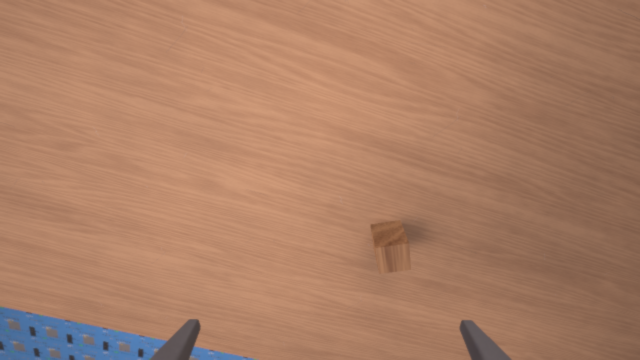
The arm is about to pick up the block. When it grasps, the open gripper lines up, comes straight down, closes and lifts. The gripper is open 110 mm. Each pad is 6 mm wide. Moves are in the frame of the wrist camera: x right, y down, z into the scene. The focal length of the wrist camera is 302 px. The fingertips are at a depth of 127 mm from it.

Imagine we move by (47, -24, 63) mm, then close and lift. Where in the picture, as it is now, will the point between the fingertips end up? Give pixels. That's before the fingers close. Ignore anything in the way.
(400, 238)

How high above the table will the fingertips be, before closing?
14 mm

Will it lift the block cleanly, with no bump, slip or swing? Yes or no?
Yes
